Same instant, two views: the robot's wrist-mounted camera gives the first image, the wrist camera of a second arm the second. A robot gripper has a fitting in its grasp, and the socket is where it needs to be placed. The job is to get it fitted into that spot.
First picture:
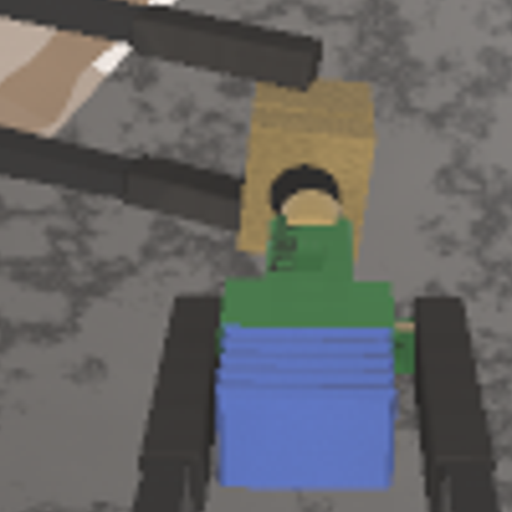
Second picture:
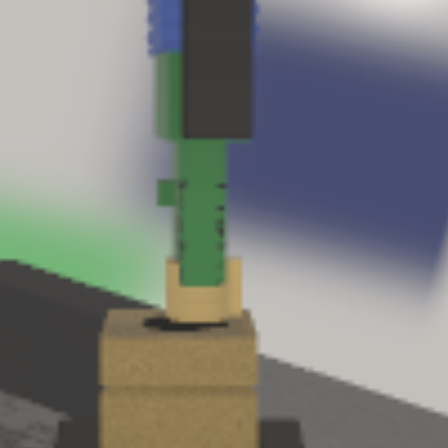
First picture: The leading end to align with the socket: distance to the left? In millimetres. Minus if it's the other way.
1.2
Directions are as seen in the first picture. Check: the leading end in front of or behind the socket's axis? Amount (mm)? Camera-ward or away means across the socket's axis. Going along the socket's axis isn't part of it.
3.3 mm behind
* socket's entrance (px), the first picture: (305, 196)
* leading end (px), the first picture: (311, 216)
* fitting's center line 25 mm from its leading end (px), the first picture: (308, 299)
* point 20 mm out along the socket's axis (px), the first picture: (302, 259)
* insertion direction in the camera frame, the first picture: [0.02, -0.41, 0.91]
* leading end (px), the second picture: (198, 315)
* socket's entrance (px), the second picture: (179, 322)
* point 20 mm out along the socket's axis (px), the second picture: (179, 201)
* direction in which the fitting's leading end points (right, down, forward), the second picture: [0.00, 0.99, 0.13]
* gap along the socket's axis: 0.9 mm
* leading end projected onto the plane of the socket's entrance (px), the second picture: (198, 320)
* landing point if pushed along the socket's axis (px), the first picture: (311, 213)
